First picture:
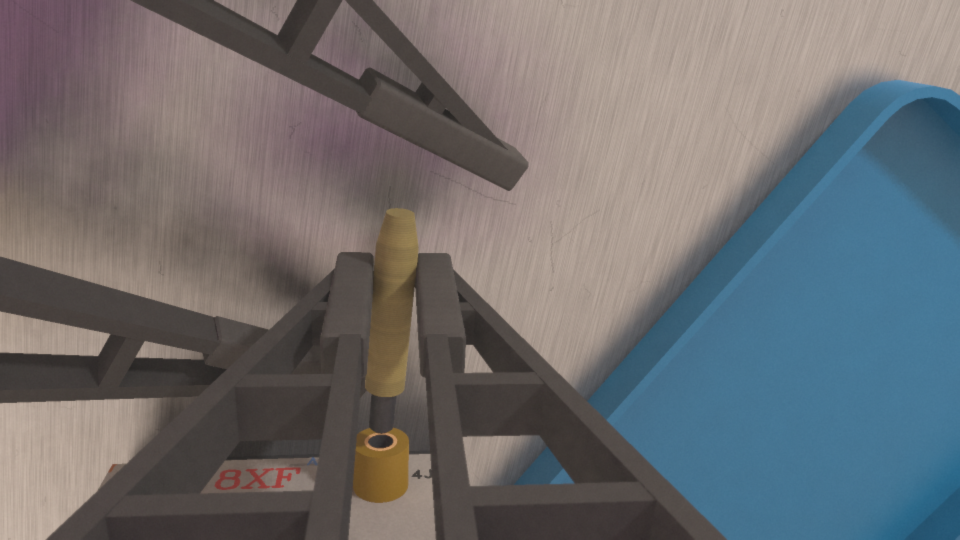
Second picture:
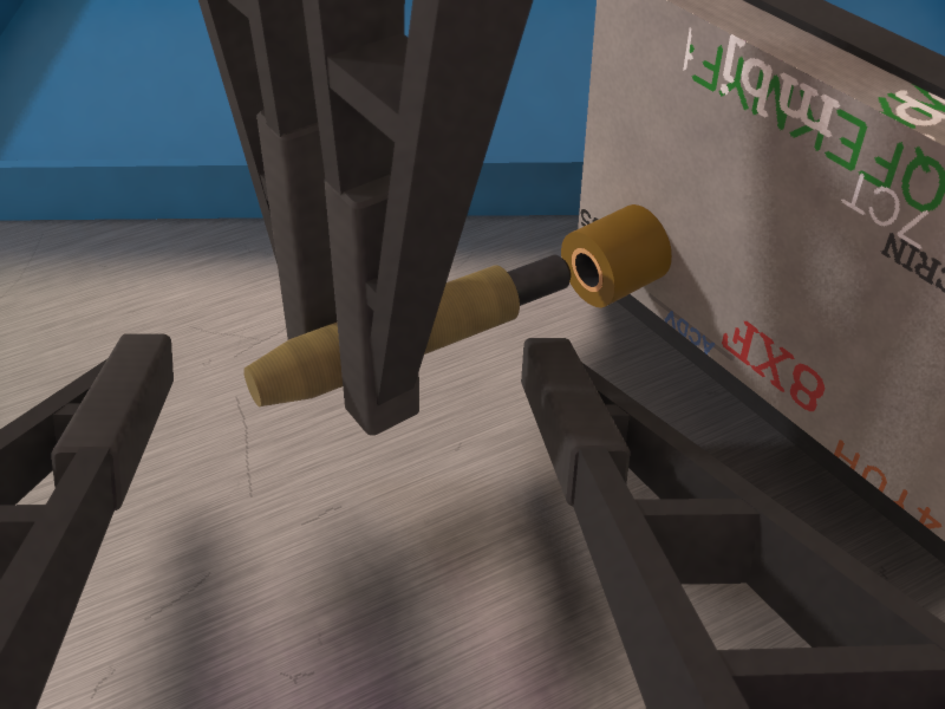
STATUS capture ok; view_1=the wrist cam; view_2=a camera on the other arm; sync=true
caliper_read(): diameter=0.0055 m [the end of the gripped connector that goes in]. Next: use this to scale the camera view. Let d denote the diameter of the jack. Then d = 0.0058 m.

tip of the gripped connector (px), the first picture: (380, 428)
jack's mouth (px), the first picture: (380, 441)
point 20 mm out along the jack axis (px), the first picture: (381, 363)
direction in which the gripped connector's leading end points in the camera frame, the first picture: [-0.13, 0.92, 0.37]
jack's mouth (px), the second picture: (587, 270)
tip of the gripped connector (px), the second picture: (563, 270)
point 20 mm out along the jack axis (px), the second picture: (484, 321)
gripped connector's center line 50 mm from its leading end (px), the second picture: (259, 384)
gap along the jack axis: 4.9 mm
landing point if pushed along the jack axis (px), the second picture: (588, 257)
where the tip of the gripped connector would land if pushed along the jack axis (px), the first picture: (380, 447)
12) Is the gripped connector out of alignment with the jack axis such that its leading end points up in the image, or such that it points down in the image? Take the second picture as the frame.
down
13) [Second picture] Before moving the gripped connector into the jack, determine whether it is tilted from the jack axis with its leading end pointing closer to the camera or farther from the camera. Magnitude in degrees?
closer, 1°
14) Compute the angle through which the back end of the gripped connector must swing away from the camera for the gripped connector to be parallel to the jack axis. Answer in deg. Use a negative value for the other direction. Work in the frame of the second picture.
-1
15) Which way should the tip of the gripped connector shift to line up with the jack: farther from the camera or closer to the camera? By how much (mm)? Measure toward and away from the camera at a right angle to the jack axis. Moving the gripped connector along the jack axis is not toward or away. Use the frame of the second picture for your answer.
farther, 1.8 mm
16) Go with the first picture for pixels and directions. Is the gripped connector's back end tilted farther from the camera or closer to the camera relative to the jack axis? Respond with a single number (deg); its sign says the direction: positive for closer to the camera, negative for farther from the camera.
3
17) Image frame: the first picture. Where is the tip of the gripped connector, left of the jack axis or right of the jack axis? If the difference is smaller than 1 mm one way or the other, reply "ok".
ok
